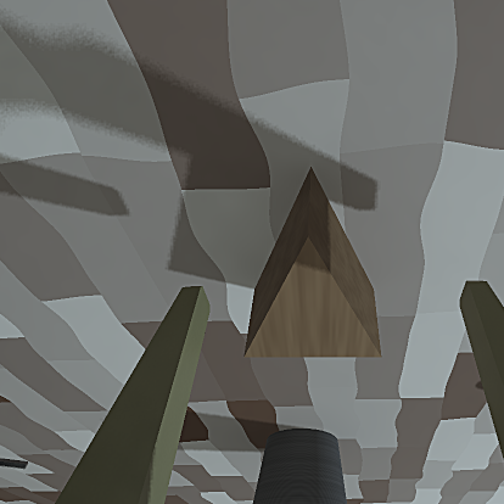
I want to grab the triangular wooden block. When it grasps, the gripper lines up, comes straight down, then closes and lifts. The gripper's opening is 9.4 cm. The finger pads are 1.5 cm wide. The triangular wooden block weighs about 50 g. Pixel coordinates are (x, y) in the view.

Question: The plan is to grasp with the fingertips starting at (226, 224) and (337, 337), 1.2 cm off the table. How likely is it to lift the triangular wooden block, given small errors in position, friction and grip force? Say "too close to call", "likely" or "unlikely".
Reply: too close to call
